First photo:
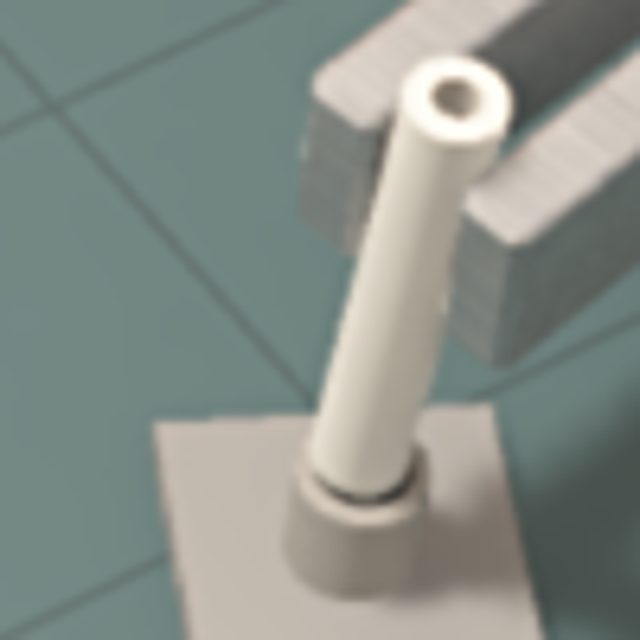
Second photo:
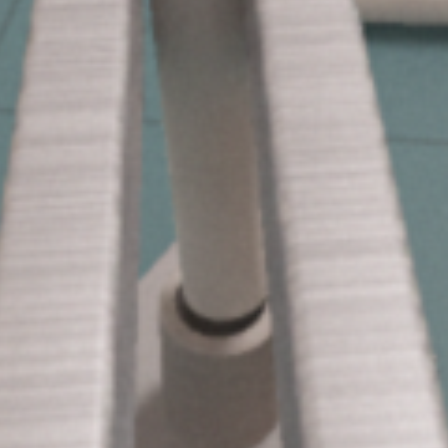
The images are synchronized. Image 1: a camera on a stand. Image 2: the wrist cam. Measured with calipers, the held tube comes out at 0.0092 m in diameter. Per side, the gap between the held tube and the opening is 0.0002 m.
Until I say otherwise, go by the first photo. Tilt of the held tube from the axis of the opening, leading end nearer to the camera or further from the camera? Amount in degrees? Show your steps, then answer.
If it were straight, the held tube would be seen about 39° from end-on
It's seen about 37° from end-on
Its back end leans 39 - 37 = 2° nearer to the camera, so its leading end points further from the camera
So: Further, 2°
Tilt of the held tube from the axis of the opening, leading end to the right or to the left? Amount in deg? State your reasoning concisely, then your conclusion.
Leading end at (358, 455)
50 mm back along its center line: (449, 127)
If it were straight, that would be at (423, 105)
The difference has a component of 29.8 px to the right
At about 11.46 px/mm, that's 29.8 / 11.46 = 2.6 mm
Its back end leans asin(2.6 / 50) = 3° that way, so its leading end points to the left
So: Left, 3°
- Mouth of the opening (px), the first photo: (364, 468)
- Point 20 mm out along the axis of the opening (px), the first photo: (389, 334)
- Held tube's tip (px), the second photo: (226, 280)
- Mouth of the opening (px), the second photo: (221, 297)
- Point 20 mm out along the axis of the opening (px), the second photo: (216, 130)
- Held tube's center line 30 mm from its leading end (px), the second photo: (199, 26)
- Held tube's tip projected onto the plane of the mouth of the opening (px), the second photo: (227, 294)
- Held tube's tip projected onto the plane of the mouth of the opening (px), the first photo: (357, 466)
